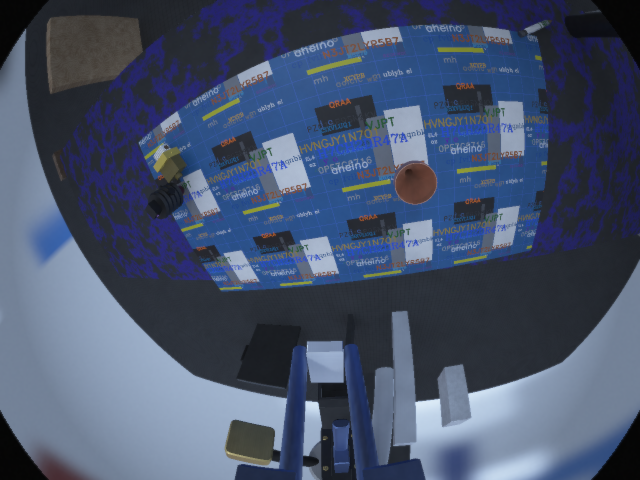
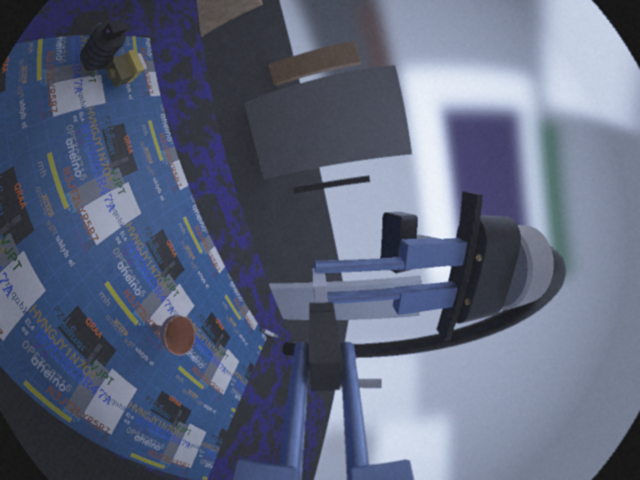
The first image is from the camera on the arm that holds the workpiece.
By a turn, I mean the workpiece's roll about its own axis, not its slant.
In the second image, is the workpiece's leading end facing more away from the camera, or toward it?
Toward
